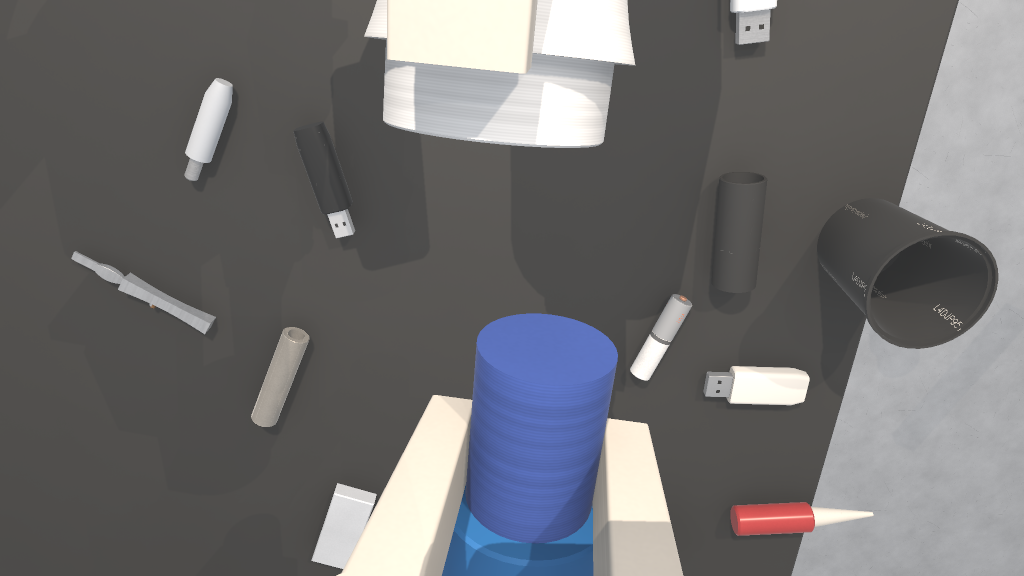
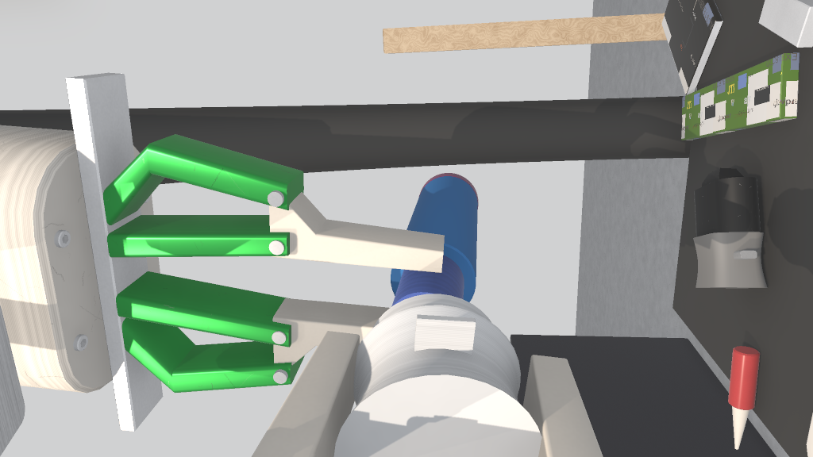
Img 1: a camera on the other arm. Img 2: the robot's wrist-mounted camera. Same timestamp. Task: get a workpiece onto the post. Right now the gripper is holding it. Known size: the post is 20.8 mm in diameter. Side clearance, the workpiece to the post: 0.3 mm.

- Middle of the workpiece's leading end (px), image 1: [493, 131]
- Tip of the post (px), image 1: [547, 346]
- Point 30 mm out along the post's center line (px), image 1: [572, 143]
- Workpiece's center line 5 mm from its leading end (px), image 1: [497, 93]
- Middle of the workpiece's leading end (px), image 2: [433, 352]
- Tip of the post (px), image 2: [424, 325]
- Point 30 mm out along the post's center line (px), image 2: [411, 391]
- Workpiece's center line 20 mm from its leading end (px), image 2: [436, 412]
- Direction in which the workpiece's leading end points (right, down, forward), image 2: [0.02, -0.35, 0.94]
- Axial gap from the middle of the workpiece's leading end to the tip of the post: 29.6 mm
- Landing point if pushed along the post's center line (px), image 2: [442, 292]
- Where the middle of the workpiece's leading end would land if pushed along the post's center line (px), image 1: [479, 323]

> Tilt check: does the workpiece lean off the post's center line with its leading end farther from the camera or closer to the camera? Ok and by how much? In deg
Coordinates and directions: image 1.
6.4° closer

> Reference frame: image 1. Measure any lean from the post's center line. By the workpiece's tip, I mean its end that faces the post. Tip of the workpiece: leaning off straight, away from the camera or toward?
Toward

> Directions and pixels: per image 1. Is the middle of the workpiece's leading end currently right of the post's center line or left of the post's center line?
Left

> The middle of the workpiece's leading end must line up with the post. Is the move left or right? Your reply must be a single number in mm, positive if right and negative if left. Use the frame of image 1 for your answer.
+10.5

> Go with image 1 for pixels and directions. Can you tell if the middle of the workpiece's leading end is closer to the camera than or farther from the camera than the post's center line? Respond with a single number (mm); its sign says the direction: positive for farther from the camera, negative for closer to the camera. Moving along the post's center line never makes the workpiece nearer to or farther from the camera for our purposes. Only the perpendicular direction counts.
+4.9
